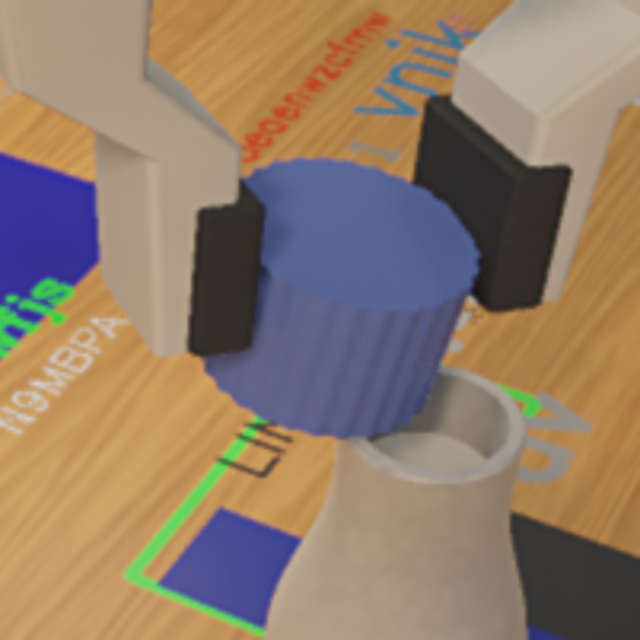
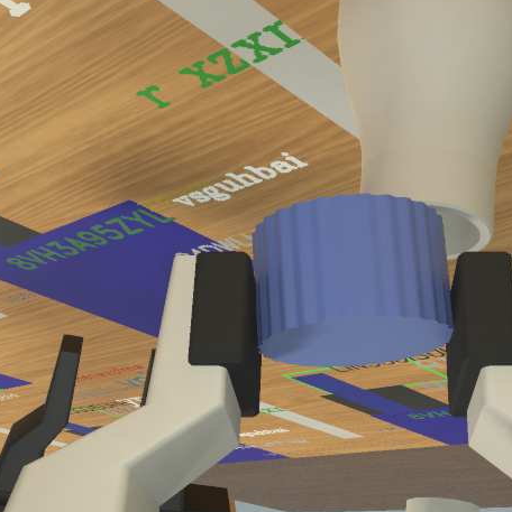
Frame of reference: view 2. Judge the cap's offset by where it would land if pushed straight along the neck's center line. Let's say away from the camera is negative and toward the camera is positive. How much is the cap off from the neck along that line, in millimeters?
+9 mm
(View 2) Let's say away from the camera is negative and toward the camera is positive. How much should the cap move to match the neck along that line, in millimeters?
-9 mm
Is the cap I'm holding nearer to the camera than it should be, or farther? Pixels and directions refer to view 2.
It's nearer than it should be.
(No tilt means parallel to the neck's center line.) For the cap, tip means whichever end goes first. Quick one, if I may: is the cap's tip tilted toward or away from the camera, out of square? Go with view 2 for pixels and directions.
Toward
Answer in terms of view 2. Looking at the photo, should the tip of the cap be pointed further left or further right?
It should be pointed further right.
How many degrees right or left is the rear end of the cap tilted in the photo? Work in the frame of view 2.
9° right.
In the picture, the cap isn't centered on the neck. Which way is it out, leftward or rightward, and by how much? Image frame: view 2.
Leftward, 12 mm
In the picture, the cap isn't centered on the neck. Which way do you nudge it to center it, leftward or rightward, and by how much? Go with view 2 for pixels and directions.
Rightward, 12 mm
